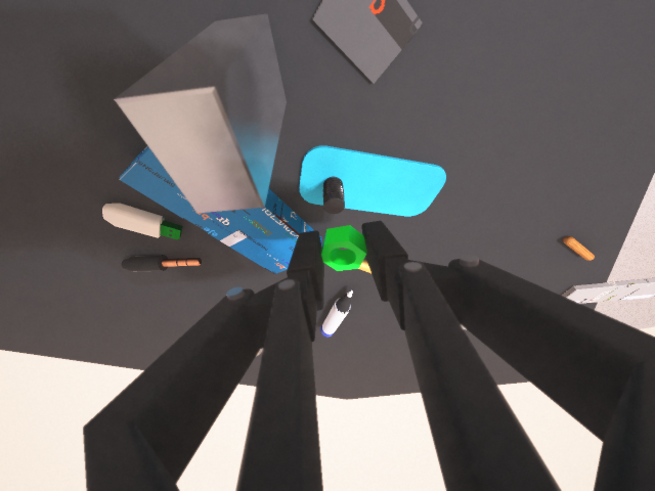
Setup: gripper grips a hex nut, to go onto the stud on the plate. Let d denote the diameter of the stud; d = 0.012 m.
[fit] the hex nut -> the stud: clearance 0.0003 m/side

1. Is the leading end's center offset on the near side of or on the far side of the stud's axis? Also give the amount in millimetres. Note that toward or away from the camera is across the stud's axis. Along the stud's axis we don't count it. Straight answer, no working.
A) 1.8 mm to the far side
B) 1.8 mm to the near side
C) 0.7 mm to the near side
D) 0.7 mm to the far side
A
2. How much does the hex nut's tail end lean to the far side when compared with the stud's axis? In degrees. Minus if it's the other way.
-5
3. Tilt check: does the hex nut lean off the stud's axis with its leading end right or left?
Right
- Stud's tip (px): (334, 206)
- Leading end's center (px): (344, 241)
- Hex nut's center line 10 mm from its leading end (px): (342, 256)
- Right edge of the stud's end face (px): (344, 205)
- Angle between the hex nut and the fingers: 26°
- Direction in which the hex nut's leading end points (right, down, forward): [0.11, -0.73, 0.68]
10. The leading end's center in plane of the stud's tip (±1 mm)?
No
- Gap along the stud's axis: 22.6 mm
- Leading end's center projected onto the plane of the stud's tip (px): (341, 208)
